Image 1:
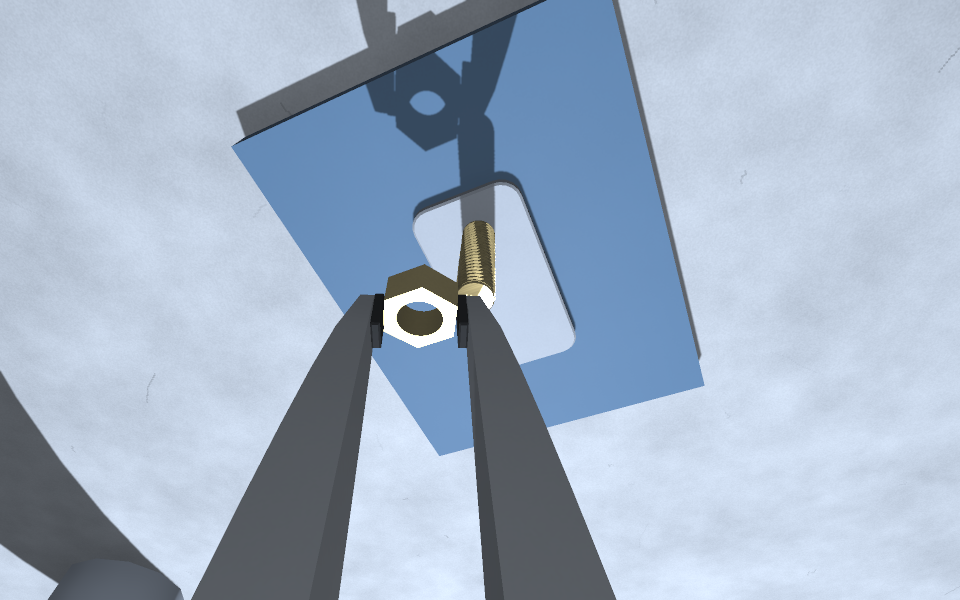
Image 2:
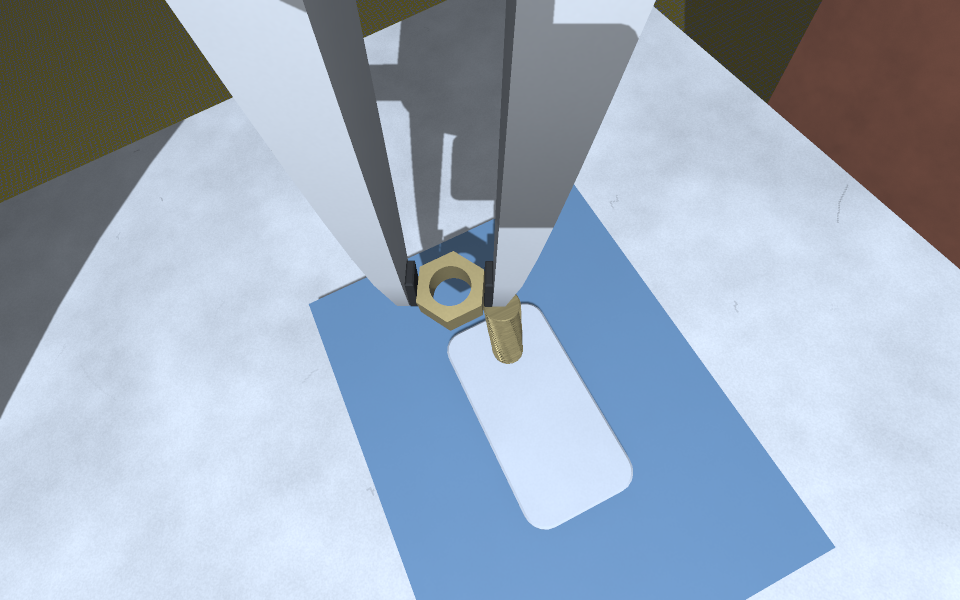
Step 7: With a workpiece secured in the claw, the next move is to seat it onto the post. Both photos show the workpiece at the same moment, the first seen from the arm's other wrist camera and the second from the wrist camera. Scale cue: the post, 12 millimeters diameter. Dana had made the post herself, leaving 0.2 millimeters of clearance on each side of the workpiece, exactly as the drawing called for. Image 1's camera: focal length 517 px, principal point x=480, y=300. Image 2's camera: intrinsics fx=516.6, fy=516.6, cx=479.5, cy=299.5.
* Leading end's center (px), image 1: x=422, y=294
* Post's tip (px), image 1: x=474, y=299
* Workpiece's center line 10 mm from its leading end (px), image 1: x=419, y=318
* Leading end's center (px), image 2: x=453, y=296
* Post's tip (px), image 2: x=501, y=304
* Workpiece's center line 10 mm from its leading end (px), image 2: x=450, y=286
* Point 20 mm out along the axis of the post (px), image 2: x=497, y=274
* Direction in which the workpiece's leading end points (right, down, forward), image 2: [0.04, 0.31, 0.95]
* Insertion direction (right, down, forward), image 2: [0.09, 0.42, 0.90]
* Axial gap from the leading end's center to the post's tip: 3 mm
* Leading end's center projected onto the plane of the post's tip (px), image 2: x=454, y=300
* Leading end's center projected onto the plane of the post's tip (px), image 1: x=423, y=290
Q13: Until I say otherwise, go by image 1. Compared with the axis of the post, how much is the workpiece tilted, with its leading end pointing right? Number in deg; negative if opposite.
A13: -3
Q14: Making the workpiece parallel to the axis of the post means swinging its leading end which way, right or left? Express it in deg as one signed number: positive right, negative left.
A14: +3
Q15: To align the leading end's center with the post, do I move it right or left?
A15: Right
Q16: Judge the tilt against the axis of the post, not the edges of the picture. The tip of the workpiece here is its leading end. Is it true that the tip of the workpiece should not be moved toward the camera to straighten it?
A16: Yes
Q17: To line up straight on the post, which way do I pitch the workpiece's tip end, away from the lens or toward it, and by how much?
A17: Away from the lens, 7°
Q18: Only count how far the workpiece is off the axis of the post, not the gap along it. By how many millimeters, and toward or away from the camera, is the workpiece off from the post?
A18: 1 mm toward the camera.
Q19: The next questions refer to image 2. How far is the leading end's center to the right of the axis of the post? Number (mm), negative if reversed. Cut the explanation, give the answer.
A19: -14
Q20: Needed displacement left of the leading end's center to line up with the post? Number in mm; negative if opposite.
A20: -14
